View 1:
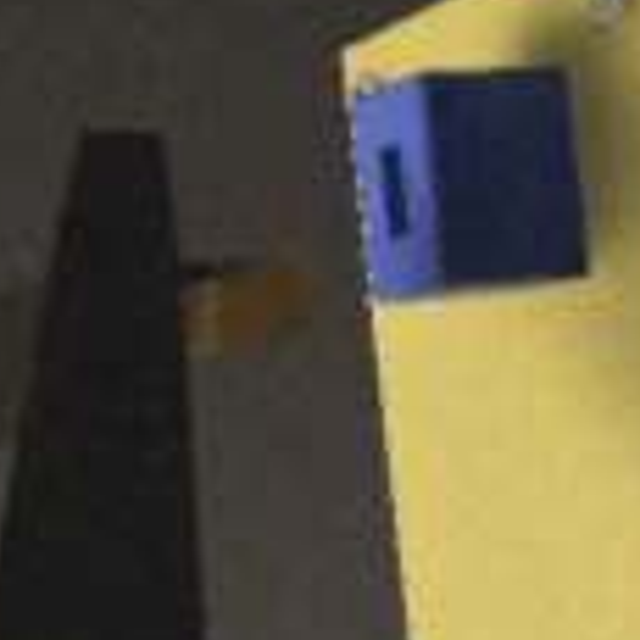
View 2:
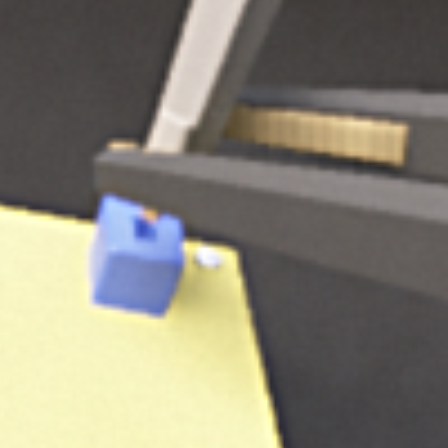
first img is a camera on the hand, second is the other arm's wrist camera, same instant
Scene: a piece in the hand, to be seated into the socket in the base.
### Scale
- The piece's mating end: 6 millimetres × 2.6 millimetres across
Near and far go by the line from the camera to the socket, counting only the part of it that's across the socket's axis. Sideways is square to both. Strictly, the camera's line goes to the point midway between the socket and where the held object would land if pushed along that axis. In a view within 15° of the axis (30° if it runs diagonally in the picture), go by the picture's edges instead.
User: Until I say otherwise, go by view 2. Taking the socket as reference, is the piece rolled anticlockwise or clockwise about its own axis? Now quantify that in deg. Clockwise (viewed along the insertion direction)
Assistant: Clockwise, 35°

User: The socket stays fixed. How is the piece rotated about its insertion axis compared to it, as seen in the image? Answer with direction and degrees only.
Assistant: clockwise 35 degrees

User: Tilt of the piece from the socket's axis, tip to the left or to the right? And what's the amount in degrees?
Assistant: Left, 1°

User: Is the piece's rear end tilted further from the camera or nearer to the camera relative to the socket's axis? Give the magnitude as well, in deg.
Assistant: Nearer, 5°

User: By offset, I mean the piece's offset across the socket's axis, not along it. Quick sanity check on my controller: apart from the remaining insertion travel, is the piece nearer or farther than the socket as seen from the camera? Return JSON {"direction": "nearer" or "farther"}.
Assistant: {"direction": "nearer"}

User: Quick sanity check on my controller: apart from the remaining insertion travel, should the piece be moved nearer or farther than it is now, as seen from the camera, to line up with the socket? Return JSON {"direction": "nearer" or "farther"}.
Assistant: {"direction": "farther"}

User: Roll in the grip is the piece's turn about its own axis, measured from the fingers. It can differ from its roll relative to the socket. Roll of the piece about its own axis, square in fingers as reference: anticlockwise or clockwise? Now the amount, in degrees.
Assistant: Anticlockwise, 3°

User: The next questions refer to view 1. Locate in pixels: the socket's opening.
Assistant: (393, 191)

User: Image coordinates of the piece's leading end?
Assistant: (301, 291)

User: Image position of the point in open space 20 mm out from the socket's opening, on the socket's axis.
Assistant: (128, 207)

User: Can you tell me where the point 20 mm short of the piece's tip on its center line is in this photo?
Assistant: (31, 339)

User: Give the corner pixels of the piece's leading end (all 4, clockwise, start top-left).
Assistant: (296, 245), (312, 263), (306, 337), (290, 319)

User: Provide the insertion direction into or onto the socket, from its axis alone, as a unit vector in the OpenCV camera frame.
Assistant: [0.93, -0.06, 0.35]

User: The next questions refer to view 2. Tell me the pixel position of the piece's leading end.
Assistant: (157, 211)

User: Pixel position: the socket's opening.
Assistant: (144, 228)

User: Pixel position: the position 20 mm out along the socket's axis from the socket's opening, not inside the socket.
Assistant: (181, 121)

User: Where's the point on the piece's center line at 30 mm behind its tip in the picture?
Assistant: (221, 45)

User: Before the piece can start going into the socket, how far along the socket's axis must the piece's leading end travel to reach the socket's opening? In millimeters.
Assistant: 7.6 mm

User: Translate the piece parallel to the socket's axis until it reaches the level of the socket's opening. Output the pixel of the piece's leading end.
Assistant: (143, 251)

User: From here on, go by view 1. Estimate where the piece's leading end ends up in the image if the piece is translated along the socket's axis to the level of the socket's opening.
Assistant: (399, 284)
